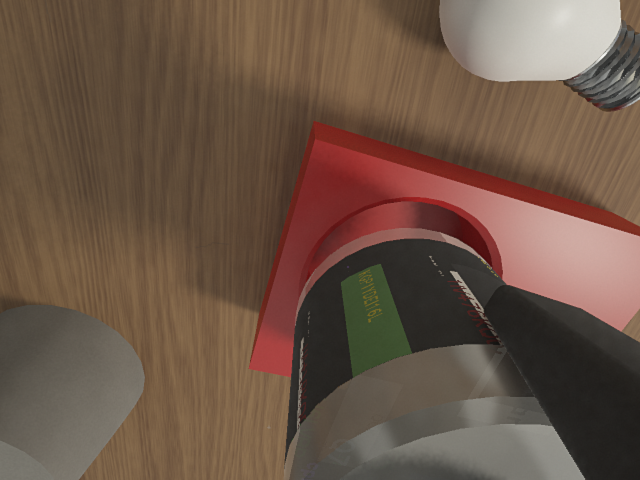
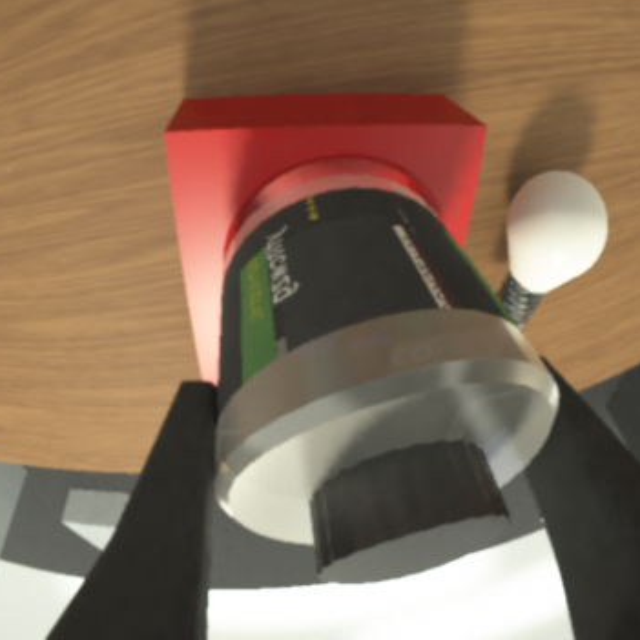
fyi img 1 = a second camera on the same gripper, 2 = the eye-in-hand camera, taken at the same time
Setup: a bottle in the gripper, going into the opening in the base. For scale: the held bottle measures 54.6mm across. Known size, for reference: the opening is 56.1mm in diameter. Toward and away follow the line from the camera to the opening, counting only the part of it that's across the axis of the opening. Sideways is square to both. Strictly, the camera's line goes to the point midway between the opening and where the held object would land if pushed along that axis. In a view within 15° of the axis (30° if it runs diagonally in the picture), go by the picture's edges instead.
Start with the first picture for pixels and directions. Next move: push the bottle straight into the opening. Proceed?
No. Swing the bottle's rear end 2.3° to the far side, pivoting on its leading end. Shift the bottle 3 mm right. Then push it straight in.
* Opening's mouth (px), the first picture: [400, 293]
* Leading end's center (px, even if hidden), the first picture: [396, 317]
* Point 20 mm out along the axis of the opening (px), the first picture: [417, 338]
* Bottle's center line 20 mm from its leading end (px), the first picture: [413, 370]
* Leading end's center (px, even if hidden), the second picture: [336, 276]
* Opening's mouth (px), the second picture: [338, 260]
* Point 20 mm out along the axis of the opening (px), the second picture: [352, 312]
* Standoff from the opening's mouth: 10 mm
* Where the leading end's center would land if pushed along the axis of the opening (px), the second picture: [330, 252]
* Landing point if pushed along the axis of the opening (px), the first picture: [389, 296]

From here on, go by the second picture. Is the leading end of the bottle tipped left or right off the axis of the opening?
Left

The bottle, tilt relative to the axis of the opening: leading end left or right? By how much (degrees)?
2.2° left
